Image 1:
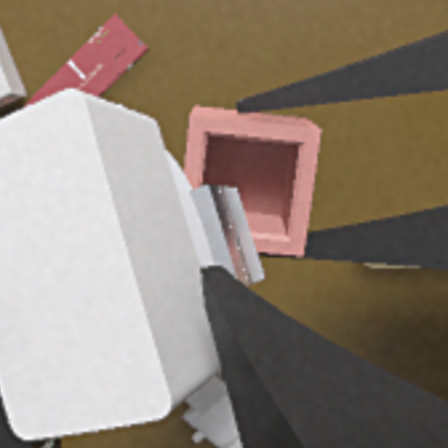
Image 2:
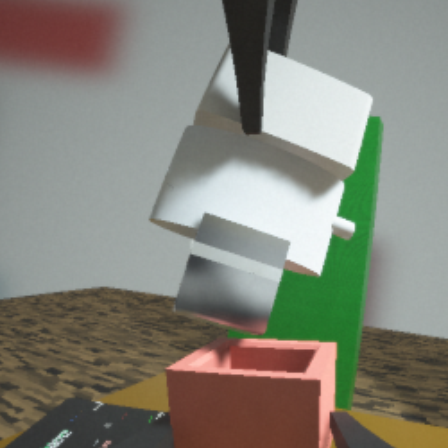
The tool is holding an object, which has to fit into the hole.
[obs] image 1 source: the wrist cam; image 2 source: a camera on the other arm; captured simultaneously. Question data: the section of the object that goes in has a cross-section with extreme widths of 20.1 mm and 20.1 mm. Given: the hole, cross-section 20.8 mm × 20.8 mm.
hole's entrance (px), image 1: (248, 187)
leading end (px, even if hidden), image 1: (209, 246)
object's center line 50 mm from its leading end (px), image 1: (106, 263)
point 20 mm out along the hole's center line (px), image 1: (252, 210)
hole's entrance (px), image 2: (260, 354)
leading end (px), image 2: (213, 323)
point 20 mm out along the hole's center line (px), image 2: (259, 258)
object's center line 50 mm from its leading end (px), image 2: (273, 136)
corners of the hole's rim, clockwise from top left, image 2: (194, 364), (229, 341), (316, 345), (300, 371)
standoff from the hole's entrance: 4.9 mm
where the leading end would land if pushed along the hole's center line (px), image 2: (214, 344)
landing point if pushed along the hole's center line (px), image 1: (210, 240)

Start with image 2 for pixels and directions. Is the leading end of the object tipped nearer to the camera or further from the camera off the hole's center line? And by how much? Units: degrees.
nearer, 13 degrees

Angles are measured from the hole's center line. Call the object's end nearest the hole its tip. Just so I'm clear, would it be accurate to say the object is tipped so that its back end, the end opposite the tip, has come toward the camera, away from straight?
No

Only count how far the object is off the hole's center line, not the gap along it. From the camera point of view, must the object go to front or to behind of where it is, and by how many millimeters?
To front, 10.9 mm

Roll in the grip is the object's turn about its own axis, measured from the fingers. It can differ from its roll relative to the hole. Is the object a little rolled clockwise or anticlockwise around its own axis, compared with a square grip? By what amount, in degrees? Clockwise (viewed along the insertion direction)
anticlockwise, 15 degrees

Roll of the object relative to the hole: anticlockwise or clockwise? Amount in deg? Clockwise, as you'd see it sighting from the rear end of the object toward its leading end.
anticlockwise, 27 degrees

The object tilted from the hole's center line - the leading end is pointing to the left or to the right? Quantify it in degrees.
left, 17 degrees

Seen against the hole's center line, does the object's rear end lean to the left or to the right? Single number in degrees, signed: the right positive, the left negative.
17

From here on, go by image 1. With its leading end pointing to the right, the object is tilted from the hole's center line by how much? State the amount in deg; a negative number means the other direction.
16

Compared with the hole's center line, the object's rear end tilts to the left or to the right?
left
